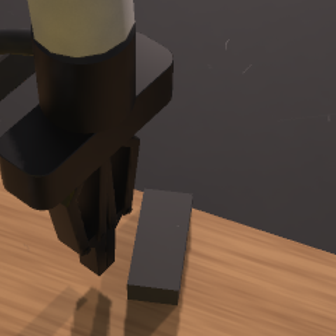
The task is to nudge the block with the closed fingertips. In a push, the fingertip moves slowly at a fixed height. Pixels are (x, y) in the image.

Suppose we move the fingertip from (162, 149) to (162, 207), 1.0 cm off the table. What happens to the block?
It slides along with almost no turn.
